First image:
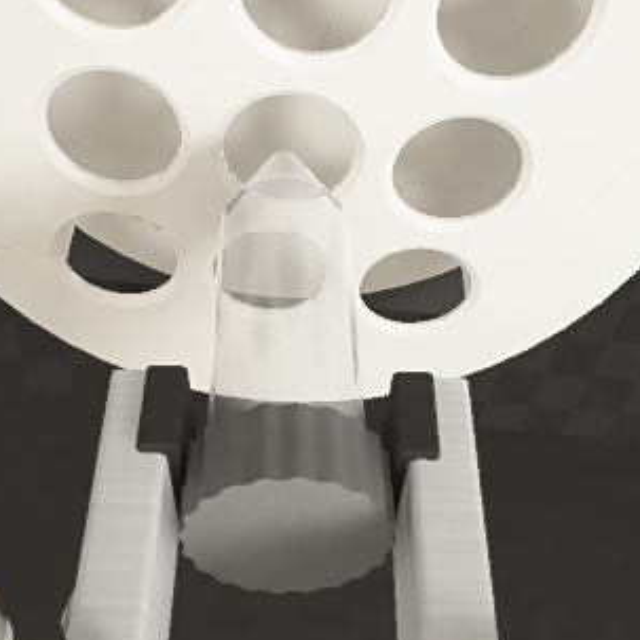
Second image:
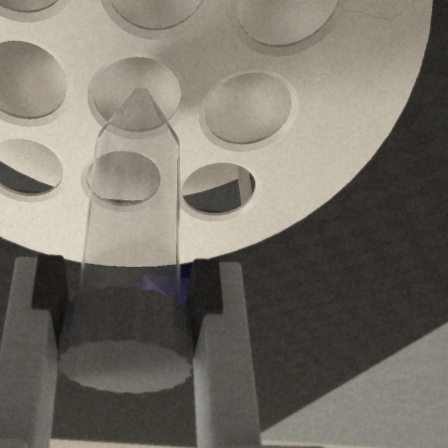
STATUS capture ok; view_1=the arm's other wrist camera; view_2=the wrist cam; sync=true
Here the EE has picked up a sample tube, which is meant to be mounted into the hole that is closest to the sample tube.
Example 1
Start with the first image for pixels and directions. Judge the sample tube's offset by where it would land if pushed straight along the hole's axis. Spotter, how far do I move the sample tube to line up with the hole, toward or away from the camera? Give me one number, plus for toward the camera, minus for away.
+1.7 mm

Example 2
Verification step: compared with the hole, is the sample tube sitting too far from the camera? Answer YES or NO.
YES

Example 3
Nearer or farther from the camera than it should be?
farther

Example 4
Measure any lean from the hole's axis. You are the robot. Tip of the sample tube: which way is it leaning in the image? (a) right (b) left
b

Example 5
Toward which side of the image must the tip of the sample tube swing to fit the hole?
Right

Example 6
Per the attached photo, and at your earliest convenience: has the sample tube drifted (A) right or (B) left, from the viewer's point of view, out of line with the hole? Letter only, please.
B

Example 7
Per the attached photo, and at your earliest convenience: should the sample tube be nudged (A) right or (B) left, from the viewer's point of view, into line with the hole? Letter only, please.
A

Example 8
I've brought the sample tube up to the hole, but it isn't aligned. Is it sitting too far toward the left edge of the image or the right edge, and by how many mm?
The left edge, 1.0 mm

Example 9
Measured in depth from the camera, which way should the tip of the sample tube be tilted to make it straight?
Toward the camera

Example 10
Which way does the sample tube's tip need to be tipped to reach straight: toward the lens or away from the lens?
Toward the lens, by 4°.

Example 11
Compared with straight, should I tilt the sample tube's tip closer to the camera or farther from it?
Closer to the camera.
